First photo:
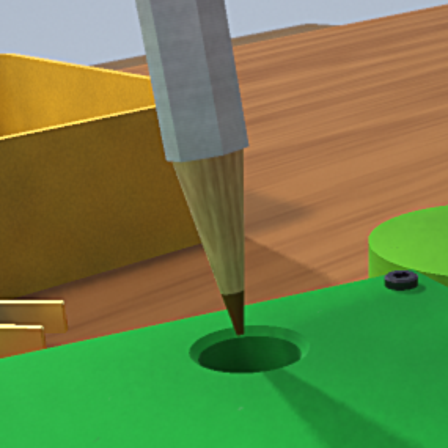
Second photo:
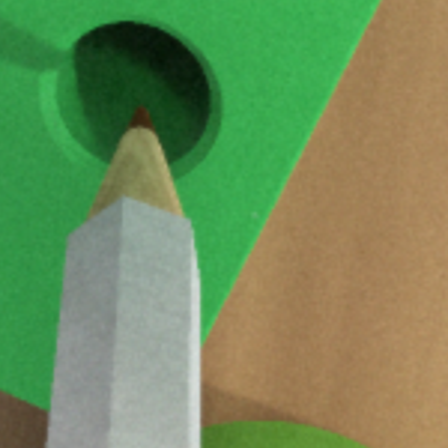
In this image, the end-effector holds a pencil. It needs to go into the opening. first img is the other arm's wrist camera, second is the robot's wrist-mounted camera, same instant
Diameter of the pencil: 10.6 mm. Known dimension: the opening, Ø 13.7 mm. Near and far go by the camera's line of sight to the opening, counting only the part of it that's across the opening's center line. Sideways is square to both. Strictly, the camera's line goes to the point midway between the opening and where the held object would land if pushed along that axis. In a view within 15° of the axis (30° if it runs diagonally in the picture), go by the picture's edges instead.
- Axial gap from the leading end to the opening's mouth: 1.8 mm
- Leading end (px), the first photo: (240, 334)

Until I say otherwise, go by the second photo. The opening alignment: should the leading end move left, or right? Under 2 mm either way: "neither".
neither
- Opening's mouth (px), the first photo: (249, 348)
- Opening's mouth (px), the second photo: (130, 103)
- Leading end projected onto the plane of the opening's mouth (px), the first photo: (241, 346)
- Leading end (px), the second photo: (141, 111)
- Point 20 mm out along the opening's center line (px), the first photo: (239, 199)
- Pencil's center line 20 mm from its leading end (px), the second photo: (135, 233)
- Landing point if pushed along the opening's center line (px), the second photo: (145, 102)
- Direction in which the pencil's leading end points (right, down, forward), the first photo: [0.18, 0.93, 0.33]
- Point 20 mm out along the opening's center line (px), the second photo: (82, 219)

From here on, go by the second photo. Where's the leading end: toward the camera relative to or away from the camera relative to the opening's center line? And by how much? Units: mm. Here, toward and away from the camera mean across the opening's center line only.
Toward, 0.7 mm

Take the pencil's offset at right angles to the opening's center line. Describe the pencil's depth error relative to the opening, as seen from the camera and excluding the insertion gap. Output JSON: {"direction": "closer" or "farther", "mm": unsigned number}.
{"direction": "closer", "mm": 0.7}

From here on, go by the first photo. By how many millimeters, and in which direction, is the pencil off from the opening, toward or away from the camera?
0.8 mm away from the camera
